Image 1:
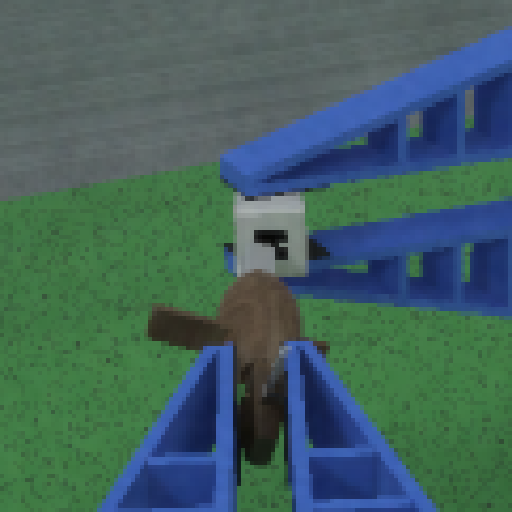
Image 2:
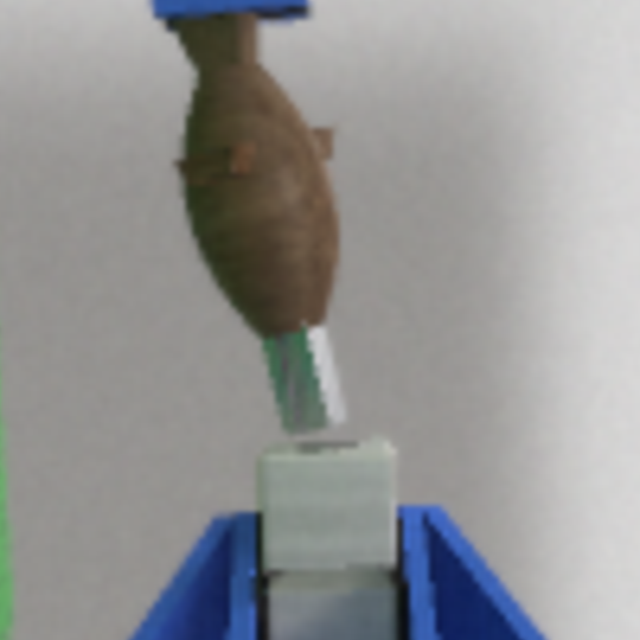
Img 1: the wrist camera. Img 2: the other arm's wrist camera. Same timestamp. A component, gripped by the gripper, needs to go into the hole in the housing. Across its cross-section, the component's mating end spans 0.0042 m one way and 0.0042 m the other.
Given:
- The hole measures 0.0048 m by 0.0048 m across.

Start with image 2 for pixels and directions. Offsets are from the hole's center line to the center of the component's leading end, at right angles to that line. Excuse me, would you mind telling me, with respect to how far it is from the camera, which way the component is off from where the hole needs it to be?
Too far from the camera
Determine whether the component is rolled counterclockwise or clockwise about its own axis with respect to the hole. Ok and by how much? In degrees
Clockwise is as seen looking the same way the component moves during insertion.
Unclear from this view: probably between 32° clockwise and 5° counterclockwise. I'd look again from closer, or from another side.
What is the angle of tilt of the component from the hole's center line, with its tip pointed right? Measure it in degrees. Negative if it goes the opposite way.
12
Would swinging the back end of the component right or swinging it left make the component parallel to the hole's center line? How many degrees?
Right, 12°
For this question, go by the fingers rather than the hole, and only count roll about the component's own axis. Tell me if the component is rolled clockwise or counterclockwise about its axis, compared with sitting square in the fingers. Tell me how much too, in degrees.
Can't tell exactly from this view: somewhere between 48° clockwise and 11° clockwise. I'd look again from closer, or from another side.
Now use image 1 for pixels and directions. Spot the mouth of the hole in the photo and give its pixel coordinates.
(270, 245)
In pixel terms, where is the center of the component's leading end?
(256, 254)
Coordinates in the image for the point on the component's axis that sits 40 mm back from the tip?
(261, 416)
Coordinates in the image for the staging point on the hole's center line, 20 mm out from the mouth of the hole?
(273, 293)
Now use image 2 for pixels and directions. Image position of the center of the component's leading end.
(316, 429)
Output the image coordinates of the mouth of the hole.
(326, 447)
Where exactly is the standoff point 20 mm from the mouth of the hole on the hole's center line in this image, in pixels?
(318, 209)
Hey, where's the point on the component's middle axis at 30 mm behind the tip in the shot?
(231, 83)
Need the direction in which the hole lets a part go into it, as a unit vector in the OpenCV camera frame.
[0.03, 0.99, 0.11]
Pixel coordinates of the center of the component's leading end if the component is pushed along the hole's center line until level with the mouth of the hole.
(317, 444)
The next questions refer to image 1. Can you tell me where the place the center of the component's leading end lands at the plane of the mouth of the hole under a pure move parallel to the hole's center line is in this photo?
(256, 251)
